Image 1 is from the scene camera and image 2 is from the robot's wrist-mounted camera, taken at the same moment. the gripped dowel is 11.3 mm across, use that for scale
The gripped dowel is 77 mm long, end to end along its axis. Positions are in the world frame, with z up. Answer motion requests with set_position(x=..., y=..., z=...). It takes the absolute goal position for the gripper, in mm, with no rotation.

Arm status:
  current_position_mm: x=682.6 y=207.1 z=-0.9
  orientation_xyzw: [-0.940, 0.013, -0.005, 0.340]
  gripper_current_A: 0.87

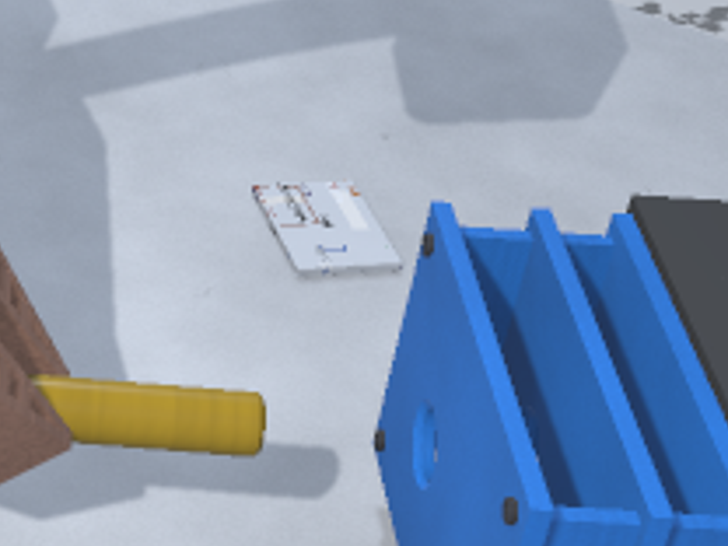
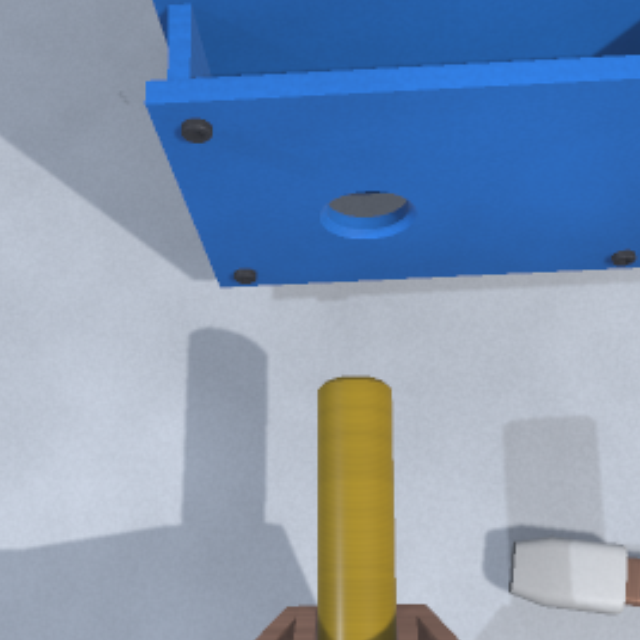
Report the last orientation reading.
[-0.940, 0.013, -0.005, 0.340]
